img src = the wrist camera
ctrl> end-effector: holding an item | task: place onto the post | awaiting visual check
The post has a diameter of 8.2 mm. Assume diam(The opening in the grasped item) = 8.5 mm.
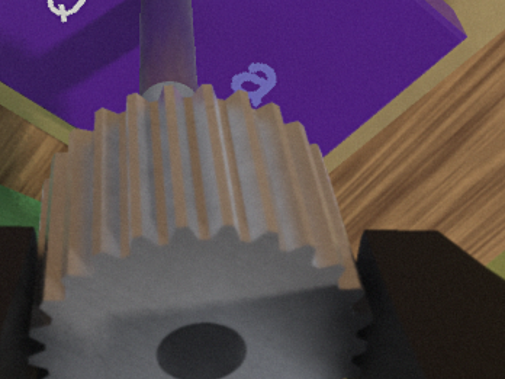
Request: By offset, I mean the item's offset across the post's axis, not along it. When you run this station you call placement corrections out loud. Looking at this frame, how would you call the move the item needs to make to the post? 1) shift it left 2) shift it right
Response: 1
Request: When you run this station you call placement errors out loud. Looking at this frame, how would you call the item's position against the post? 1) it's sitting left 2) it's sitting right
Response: 2
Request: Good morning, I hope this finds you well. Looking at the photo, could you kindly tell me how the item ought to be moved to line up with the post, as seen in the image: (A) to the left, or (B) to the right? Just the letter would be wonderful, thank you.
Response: A
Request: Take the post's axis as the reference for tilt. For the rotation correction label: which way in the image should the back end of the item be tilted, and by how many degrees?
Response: Left, 2°
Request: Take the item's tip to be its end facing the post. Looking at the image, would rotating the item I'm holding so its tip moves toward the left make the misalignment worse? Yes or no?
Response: Yes
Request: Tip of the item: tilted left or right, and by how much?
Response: Left by 2°
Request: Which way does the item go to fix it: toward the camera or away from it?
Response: Away from the camera, 4.3 mm.
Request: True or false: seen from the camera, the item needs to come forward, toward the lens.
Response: False
